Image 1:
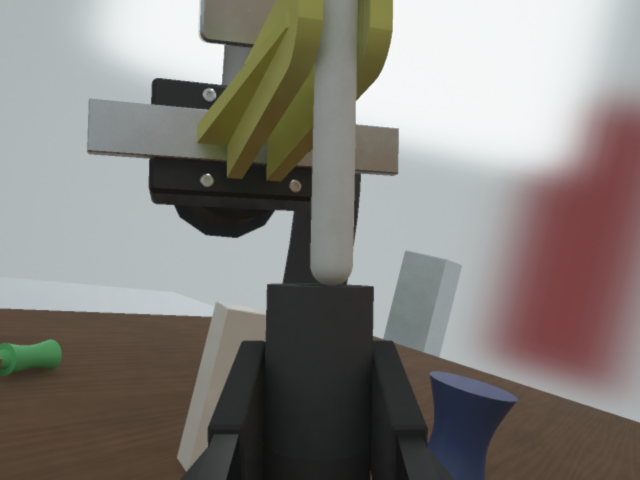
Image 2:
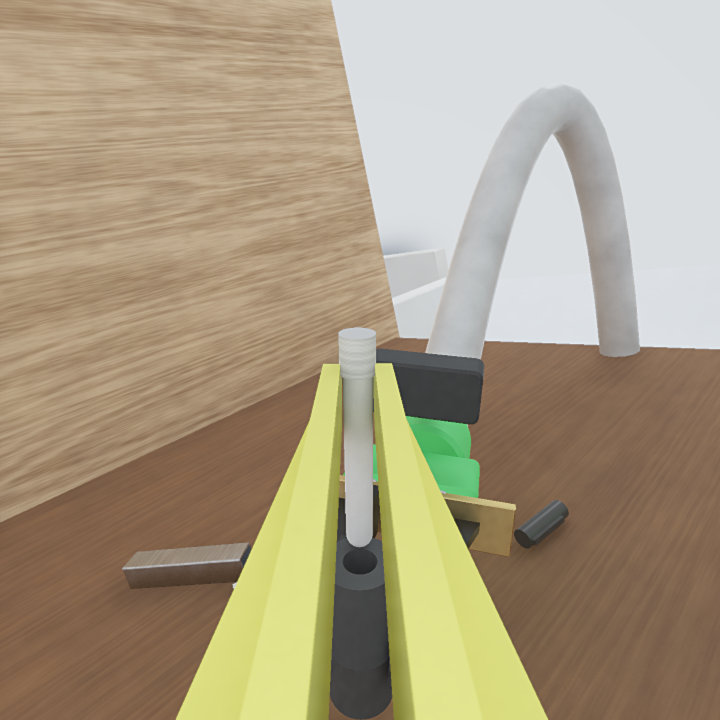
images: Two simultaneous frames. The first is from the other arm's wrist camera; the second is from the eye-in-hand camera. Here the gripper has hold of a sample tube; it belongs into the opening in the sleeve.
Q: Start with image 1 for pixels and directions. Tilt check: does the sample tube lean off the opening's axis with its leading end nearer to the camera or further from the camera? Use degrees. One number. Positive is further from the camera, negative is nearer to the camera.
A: 0.0
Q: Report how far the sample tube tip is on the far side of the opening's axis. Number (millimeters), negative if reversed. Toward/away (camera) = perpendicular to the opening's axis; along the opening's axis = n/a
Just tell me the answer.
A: -7
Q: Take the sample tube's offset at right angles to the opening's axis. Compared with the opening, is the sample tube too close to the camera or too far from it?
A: Too close
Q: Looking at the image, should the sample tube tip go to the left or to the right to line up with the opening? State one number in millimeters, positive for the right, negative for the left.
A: -2
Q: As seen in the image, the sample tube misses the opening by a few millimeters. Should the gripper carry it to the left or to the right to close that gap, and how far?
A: To the left, 2 mm
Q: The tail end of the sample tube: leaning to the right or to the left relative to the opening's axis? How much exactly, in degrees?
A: 0.0°
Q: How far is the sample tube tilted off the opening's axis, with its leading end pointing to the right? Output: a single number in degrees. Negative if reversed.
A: 0.0
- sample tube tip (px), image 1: (331, 285)
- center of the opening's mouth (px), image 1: (320, 285)
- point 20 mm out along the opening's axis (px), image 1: (322, 188)
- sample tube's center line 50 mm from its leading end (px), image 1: (336, 30)
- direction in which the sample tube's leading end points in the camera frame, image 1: [-0.02, 1.00, -0.03]
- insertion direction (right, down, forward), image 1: [-0.02, 1.00, -0.03]
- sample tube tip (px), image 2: (359, 543)
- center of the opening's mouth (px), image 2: (360, 561)
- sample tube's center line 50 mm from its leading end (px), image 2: (357, 399)
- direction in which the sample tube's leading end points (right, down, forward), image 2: [0.01, 0.93, 0.36]
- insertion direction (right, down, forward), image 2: [0.01, 0.93, 0.36]
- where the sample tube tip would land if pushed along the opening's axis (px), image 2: (359, 543)
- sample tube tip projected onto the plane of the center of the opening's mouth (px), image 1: (331, 286)
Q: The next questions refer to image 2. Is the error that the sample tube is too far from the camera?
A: Yes
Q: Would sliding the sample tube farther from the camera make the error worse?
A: Yes
